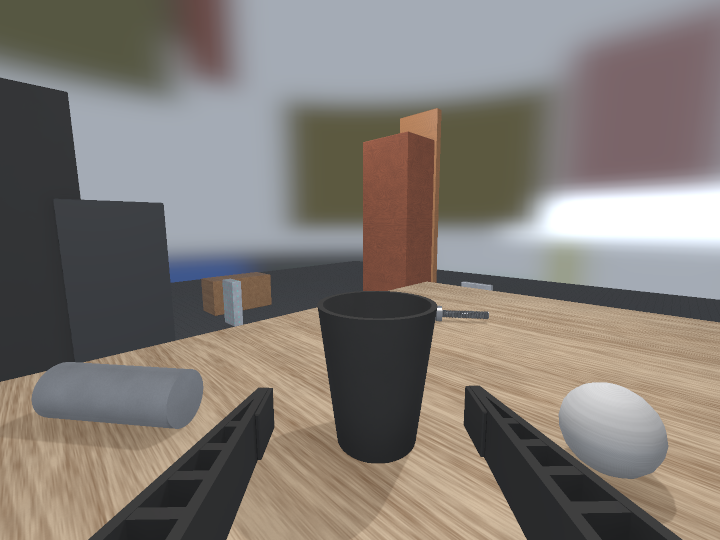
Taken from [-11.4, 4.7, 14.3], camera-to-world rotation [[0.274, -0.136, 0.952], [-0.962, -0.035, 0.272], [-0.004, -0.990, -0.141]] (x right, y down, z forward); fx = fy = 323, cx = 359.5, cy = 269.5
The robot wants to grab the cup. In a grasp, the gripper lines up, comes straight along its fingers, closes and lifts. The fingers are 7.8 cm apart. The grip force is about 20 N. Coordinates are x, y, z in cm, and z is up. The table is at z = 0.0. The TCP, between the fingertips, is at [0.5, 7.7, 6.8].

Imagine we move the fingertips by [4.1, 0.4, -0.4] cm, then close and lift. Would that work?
No

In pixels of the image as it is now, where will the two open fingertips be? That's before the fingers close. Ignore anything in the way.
[308, 370] and [454, 369]

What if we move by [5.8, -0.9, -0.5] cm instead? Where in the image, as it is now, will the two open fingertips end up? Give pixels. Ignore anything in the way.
[341, 362] and [476, 361]

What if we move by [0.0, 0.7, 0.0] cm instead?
[258, 404] and [446, 403]

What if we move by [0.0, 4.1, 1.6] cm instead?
[188, 358] and [367, 356]

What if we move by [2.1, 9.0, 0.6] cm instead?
[145, 352] and [289, 350]

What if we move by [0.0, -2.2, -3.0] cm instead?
[326, 485] and [518, 482]

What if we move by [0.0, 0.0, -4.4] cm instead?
[278, 503] and [459, 501]

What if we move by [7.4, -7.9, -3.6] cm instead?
[466, 417] and [600, 416]

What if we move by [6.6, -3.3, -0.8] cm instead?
[385, 367] and [518, 366]
